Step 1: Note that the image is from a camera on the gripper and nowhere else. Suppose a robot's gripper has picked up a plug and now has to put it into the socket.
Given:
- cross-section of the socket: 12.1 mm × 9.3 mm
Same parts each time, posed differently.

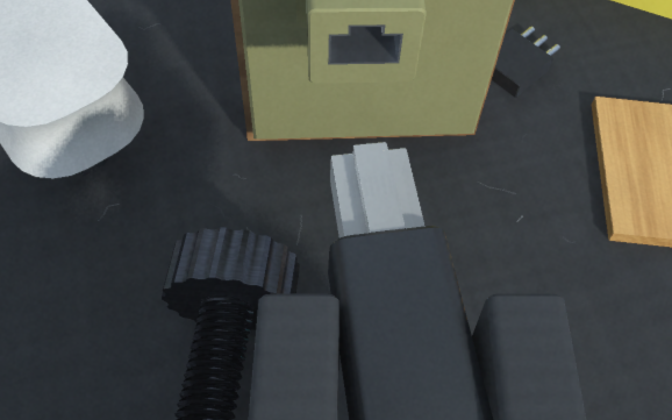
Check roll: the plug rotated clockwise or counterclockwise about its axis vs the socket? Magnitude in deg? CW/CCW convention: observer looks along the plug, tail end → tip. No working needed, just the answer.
clockwise, 1°
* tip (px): x=367, y=162
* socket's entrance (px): x=365, y=49
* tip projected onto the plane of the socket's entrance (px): x=357, y=47

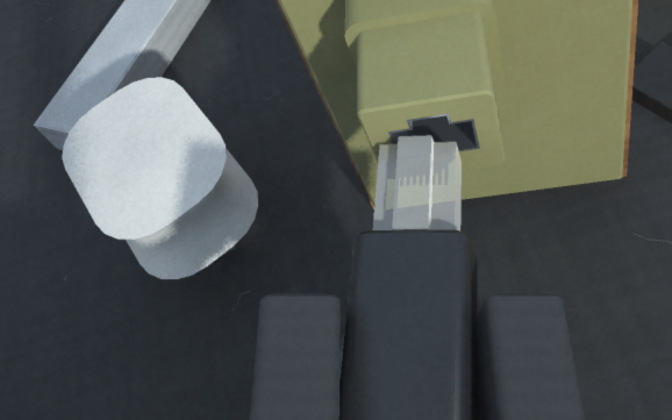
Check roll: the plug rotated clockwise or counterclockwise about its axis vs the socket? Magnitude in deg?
clockwise, 1°
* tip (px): x=421, y=152
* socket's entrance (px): x=434, y=140
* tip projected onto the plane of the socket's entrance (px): x=420, y=146

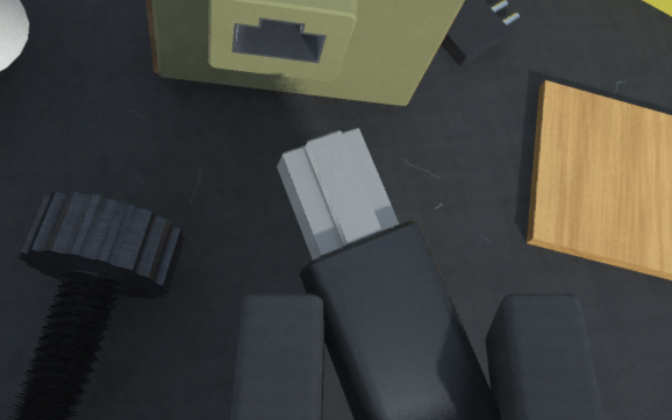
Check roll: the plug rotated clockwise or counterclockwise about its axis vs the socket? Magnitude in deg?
0°
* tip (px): x=316, y=146
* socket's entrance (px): x=278, y=43
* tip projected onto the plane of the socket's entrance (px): x=322, y=64

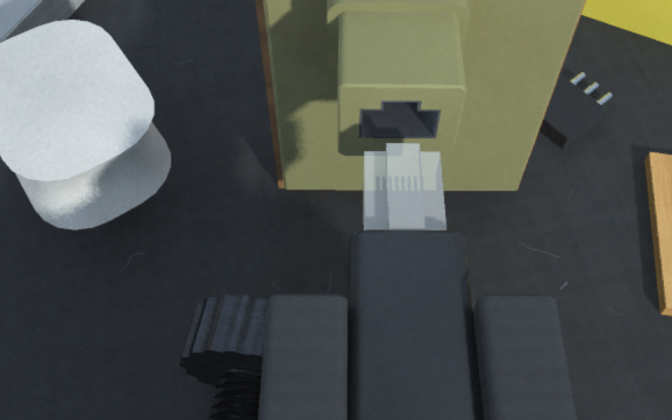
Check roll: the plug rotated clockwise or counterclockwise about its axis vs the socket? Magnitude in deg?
0°
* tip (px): x=400, y=162
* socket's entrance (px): x=399, y=124
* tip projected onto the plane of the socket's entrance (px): x=399, y=124

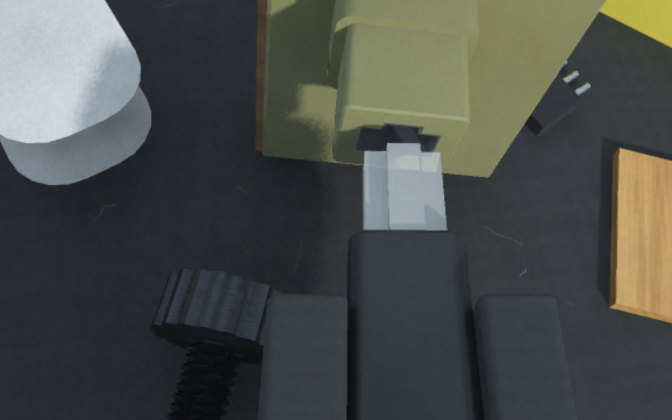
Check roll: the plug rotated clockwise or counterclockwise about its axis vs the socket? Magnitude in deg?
counterclockwise, 6°
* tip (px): x=400, y=162
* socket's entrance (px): x=397, y=142
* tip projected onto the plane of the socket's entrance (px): x=401, y=133

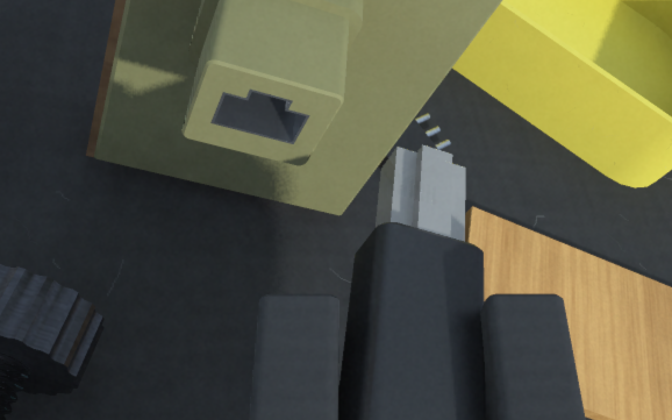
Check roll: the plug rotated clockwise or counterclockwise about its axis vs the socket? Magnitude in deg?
counterclockwise, 1°
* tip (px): x=423, y=167
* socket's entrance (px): x=259, y=119
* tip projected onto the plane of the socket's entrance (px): x=423, y=164

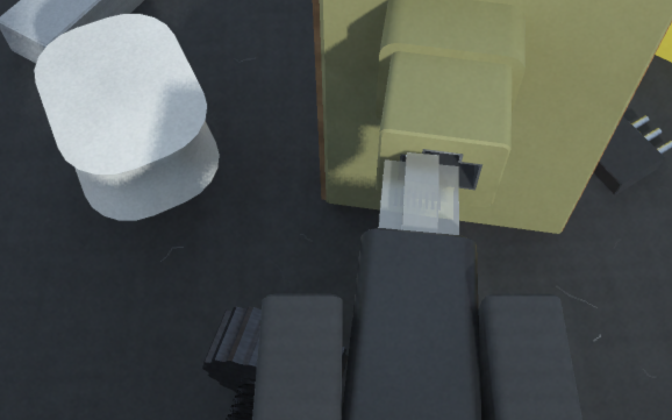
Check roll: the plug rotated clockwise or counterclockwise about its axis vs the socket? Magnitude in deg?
0°
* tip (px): x=419, y=175
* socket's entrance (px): x=438, y=172
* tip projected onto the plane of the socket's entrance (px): x=420, y=169
